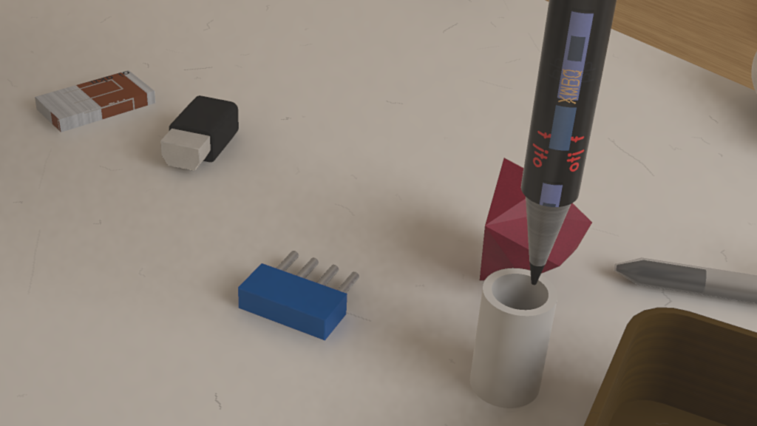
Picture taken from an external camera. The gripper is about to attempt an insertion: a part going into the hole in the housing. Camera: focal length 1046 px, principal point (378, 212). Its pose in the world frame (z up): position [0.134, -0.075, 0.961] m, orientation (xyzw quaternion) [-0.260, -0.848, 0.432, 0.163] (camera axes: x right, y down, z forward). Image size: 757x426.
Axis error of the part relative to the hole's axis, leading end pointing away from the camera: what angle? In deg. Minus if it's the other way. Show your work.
If it were straight, the part would be seen about 52° from end-on
It's seen about 50° from end-on
Its top leans 52 - 50 = 2° toward the camera, so its leading end points away from the camera
Answer: 2
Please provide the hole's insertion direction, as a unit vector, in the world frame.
[0.00, 0.00, -1.00]
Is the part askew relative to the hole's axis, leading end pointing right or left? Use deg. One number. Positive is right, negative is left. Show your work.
Leading end at (533, 283)
50 mm back along its center line: (558, 141)
If it were straight, that would be at (559, 138)
The difference has a component of 0.6 px left
At about 3.78 px/mm, that's 0.6 / 3.78 = 0.2 mm
Its top leans asin(0.2 / 50) = 0° that way
Answer: 0
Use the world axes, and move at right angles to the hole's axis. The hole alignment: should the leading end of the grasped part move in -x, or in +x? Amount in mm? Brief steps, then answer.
Move right ≈ -3.6 mm, along [-0.66, 0.75, 0.00]
Move away from the camera ≈ -3.5 mm, along [-0.75, -0.66, 0.00]
x: -3.6 × -0.66 + -3.5 × -0.75 = 5.0 mm
Answer: +x, 5.0 mm
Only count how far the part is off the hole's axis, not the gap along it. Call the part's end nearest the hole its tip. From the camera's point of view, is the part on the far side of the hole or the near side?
The far side
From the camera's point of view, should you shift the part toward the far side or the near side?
The near side
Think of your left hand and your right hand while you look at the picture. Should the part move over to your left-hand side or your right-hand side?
It should move over to the left-hand side.
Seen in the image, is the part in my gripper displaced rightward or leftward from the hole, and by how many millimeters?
Rightward, 3.6 mm
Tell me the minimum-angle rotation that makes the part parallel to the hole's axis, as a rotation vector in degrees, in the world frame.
[1, -2, 0]
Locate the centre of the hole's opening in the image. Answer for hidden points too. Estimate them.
(520, 291)
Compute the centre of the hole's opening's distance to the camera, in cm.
31.2 cm
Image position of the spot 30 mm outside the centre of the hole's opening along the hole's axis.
(534, 207)
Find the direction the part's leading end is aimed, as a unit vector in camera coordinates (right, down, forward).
[-0.04, 0.79, 0.61]
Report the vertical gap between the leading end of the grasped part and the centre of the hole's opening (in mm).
1.2 mm
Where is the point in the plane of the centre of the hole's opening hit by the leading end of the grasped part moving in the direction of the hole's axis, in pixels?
(533, 286)
